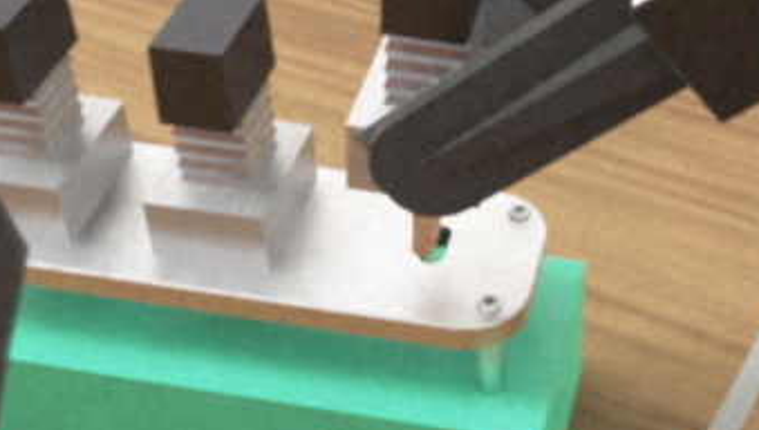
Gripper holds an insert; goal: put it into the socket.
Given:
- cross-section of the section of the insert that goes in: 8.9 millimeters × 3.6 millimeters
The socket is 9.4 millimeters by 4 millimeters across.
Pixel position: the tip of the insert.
[425, 240]
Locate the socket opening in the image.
[435, 243]
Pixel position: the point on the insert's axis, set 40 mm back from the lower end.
[435, 25]
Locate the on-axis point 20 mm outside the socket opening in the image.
[431, 147]
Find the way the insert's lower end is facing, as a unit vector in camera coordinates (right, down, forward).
[-0.09, 0.80, 0.59]
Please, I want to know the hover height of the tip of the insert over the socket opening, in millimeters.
5.7 mm
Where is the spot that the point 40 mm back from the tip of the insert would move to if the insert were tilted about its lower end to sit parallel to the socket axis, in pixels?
[415, 28]
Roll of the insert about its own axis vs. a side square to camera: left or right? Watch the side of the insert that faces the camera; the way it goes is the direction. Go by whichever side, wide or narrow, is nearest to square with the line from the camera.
Left
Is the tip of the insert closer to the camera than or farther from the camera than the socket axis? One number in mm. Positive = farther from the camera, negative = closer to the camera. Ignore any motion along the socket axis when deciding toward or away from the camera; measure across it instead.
-5.5
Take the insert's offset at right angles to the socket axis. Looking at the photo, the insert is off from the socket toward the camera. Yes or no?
Yes
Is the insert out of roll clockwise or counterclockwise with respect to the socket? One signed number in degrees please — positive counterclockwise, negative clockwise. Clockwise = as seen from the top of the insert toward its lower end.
+3
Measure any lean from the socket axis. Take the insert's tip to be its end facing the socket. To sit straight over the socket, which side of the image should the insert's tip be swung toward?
Right
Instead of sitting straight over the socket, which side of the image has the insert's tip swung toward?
Left
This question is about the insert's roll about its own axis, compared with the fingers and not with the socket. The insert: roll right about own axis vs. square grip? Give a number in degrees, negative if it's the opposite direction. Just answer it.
0
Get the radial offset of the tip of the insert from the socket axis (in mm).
5.7 mm
